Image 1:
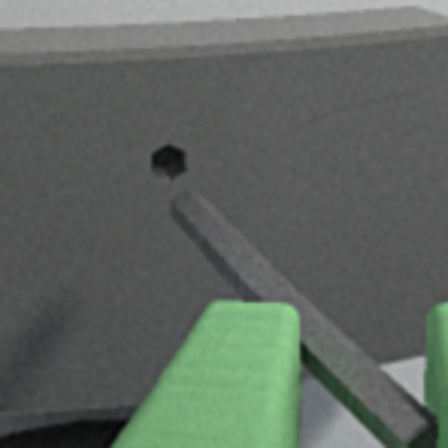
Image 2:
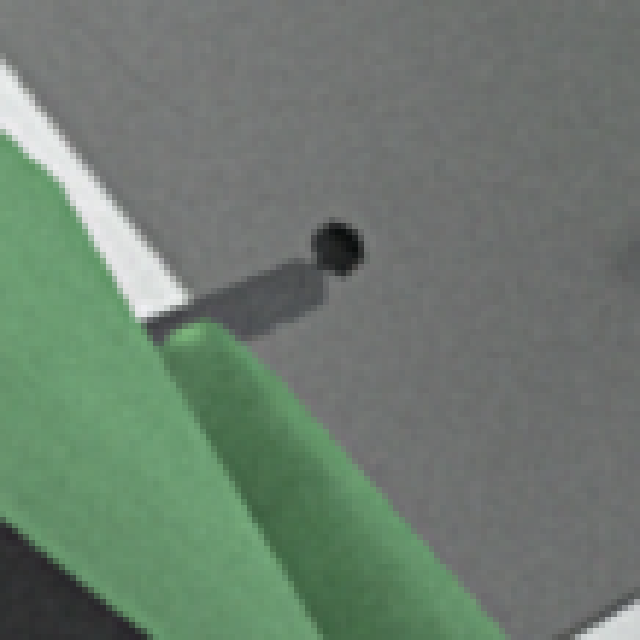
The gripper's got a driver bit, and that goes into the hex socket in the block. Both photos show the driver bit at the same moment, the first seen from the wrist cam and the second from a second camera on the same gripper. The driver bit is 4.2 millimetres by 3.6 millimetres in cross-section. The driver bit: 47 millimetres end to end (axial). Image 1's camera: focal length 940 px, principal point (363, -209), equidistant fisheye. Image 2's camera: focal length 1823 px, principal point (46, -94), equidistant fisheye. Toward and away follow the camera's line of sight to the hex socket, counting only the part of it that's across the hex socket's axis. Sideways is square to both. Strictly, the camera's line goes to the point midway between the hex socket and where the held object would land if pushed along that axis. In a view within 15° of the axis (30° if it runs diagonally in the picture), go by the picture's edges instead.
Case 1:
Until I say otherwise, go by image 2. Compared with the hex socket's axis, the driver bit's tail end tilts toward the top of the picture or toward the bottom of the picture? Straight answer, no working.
Up

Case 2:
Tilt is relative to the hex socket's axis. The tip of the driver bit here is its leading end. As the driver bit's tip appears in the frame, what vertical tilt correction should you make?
Tip tilted up

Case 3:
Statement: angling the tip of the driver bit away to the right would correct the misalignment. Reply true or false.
false

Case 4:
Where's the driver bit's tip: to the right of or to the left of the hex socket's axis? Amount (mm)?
1.1 mm right

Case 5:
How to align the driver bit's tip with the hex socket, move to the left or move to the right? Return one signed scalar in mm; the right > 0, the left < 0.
-1.1

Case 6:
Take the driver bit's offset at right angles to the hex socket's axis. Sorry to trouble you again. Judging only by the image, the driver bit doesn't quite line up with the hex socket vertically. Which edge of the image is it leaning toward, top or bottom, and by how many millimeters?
Top, 0.9 mm

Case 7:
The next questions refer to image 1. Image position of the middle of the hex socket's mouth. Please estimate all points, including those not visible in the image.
(169, 162)

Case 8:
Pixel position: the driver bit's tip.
(186, 205)

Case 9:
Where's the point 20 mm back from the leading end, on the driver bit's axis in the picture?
(260, 285)

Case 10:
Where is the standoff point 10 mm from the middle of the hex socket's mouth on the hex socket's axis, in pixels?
(183, 188)

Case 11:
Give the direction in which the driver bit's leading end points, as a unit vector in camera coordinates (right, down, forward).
[-0.49, 0.01, 0.87]

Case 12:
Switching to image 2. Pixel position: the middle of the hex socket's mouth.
(337, 248)

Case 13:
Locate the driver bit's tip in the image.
(303, 286)

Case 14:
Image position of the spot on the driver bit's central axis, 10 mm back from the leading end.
(248, 310)

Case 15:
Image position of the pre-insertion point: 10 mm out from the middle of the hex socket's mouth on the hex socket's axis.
(295, 289)

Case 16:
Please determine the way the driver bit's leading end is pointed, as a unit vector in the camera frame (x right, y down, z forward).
[0.50, 0.03, 0.87]

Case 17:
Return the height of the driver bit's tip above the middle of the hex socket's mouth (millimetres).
11.5

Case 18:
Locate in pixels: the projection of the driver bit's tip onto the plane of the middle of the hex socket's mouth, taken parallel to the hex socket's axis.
(351, 239)

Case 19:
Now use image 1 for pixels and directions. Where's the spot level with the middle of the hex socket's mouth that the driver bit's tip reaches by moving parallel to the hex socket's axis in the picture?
(169, 173)
